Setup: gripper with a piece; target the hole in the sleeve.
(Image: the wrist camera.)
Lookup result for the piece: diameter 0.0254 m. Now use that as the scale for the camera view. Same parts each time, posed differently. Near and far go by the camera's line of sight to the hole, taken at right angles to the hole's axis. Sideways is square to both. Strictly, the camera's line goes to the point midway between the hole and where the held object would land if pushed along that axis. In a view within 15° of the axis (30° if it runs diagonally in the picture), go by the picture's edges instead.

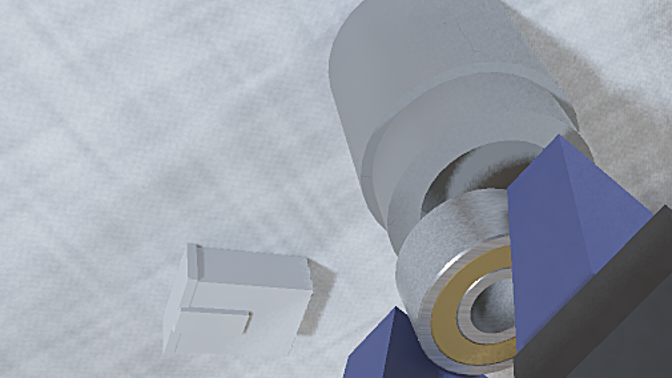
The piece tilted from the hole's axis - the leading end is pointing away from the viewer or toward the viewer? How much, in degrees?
Away, 3 degrees
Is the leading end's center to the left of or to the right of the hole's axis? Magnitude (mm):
Left, 7 mm
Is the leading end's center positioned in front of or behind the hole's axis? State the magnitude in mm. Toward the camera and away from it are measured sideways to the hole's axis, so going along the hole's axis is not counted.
In front, 3 mm

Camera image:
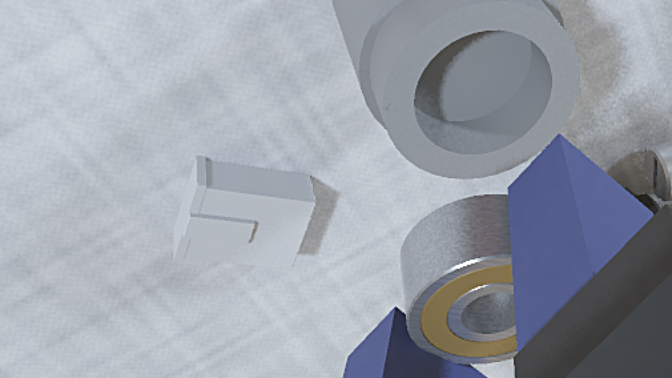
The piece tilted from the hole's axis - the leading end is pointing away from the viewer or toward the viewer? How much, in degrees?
Toward, 5 degrees
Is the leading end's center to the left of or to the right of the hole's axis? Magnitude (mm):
Left, 12 mm
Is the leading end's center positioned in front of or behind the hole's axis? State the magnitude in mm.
Behind, 6 mm

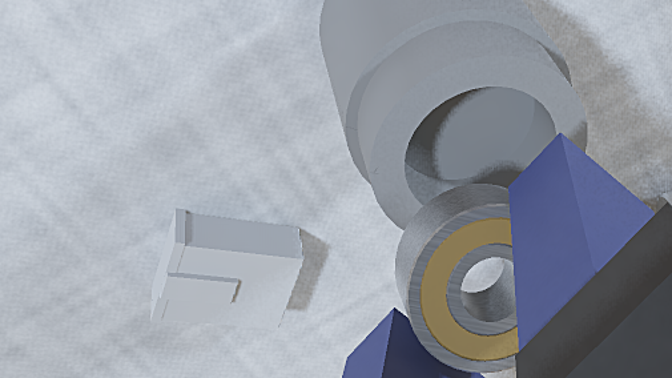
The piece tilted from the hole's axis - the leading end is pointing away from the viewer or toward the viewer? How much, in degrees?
Away, 21 degrees
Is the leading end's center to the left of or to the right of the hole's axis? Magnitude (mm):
Left, 8 mm
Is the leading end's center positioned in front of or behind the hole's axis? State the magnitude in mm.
Behind, 9 mm

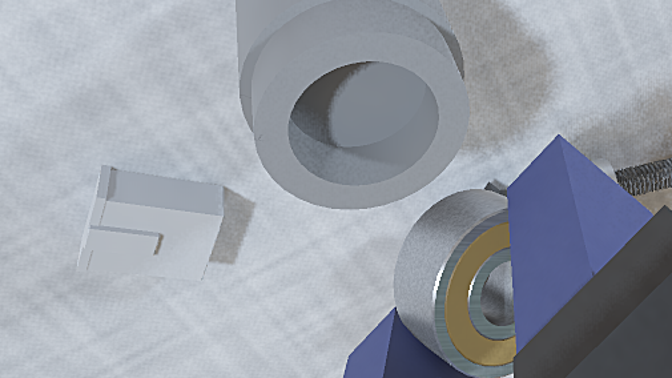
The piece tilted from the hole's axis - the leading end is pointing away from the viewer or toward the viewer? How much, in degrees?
Away, 18 degrees
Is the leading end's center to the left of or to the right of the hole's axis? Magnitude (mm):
Right, 9 mm
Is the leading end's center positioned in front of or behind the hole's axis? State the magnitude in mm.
Behind, 12 mm

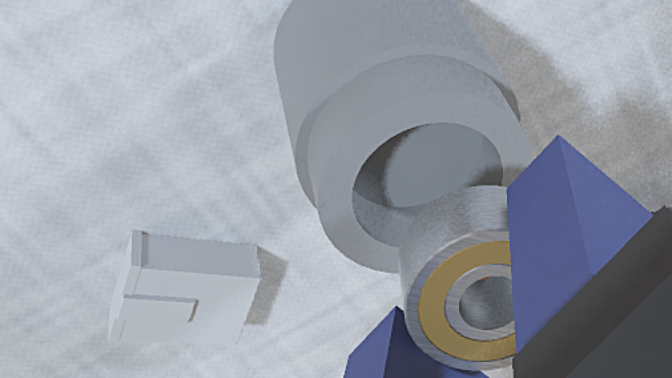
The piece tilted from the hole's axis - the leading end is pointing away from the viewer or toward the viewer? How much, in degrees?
Away, 8 degrees
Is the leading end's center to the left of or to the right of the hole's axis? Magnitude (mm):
Right, 3 mm
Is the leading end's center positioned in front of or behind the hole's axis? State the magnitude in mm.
Behind, 4 mm

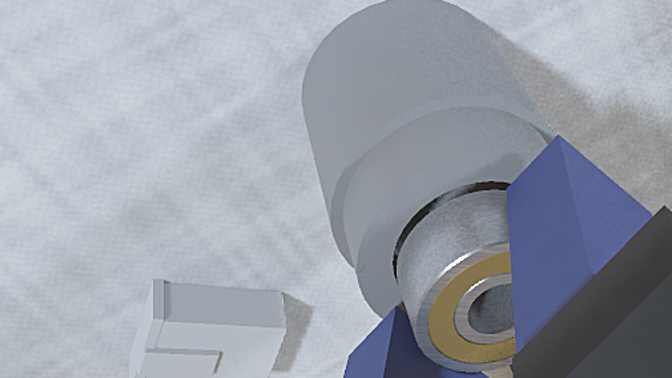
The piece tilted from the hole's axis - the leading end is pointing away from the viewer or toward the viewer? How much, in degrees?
0 degrees
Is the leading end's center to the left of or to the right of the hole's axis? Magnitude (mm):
0 mm
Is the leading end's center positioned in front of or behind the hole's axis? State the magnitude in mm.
0 mm
